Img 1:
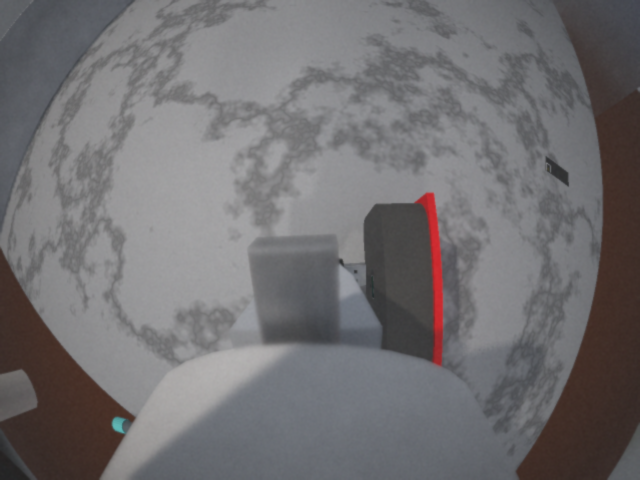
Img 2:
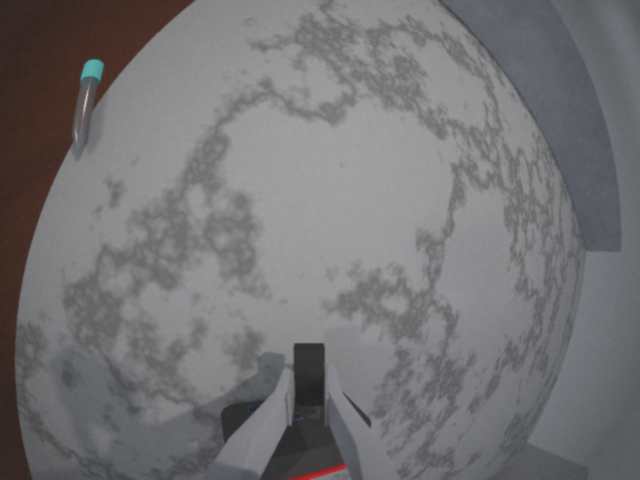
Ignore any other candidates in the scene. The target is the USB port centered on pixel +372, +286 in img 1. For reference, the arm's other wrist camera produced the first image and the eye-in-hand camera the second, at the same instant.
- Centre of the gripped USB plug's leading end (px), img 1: (365, 274)
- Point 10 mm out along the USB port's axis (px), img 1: (355, 287)
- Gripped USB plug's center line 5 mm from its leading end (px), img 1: (356, 274)
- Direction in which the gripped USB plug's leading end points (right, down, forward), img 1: [1.00, -0.04, -0.02]
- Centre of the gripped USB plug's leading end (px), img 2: (310, 416)
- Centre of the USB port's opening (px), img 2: (294, 417)
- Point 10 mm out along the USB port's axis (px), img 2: (293, 405)
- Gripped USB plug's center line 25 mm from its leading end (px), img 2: (309, 384)
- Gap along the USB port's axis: 5.1 mm
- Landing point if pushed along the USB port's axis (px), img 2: (310, 422)
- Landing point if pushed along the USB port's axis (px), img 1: (375, 273)

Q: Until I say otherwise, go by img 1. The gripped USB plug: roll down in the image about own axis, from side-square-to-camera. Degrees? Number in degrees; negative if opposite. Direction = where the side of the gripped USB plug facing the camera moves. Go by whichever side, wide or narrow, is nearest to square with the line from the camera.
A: 24

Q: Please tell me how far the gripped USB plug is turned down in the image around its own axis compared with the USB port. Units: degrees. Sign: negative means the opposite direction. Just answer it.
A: 23

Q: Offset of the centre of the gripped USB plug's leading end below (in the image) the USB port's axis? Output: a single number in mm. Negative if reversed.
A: -7.3

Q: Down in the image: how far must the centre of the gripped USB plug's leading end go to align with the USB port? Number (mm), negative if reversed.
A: 7.3

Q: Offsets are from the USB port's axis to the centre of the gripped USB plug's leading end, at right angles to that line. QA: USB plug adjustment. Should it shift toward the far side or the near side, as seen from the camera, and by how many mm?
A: Far side, 8.8 mm

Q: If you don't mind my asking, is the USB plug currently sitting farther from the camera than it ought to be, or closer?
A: closer

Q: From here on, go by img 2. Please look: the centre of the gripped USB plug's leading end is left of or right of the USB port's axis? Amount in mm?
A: 10.0 mm right
